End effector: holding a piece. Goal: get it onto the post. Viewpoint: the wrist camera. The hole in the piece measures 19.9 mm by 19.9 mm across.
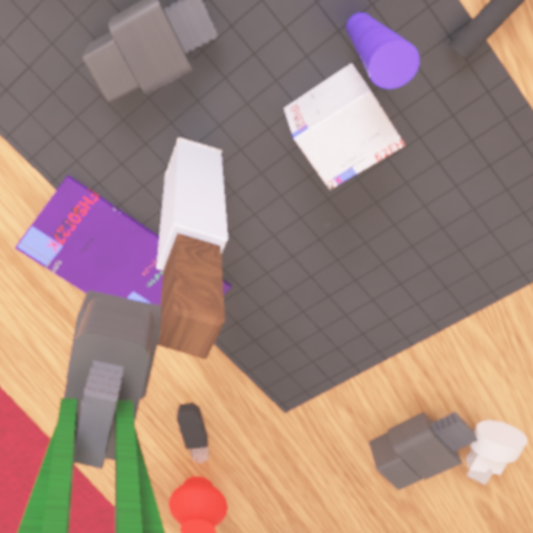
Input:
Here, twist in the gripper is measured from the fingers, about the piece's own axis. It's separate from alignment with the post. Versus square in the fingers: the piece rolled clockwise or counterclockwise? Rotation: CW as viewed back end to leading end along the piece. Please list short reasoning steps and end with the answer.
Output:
Across its leading end, its midline runs from [80, 324] to [156, 340]
Square in the fingers, that would run from [79, 328] to [156, 335]
So it's rolled about 8° clockwise
Final answer: Clockwise
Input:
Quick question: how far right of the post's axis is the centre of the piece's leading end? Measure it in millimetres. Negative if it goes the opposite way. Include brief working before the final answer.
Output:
Leading end at [117, 332], post at [190, 336]
Gap along the axis ≈ 13.2 mm
Pushed straight on, it lands at [121, 309]
Its miss has a component of 70.7 px left
Scale that way ≈ 2.83 px/mm
Offset = 70.7 / 2.83 = 25.0 mm
Final answer: -25.0
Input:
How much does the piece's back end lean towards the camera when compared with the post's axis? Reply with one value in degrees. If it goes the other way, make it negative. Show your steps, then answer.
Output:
If it were straight, the piece would be seen about 38° from end-on
It's seen about 26° from end-on
Its back end leans 38 - 26 = 12° closer to the camera, so its leading end points farther from the camera
Final answer: 12
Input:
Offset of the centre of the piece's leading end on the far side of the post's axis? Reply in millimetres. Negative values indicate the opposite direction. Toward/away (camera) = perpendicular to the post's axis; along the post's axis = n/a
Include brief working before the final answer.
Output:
Leading end at [117, 332], post at [190, 336]
Gap along the axis ≈ 13.2 mm
Pushed straight on, it lands at [121, 309]
Its miss has a component of 20.8 px closer to the camera
Scale that way ≈ 2.26 px/mm
Offset = 20.8 / 2.26 = 9.2 mm
Final answer: -9.2
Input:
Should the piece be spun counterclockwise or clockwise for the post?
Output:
Clockwise
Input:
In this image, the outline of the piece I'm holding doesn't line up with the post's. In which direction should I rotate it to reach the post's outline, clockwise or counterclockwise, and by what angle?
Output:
Clockwise, 7°.
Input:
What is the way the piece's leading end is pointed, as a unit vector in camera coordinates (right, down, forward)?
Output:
[0.14, -0.34, 0.93]
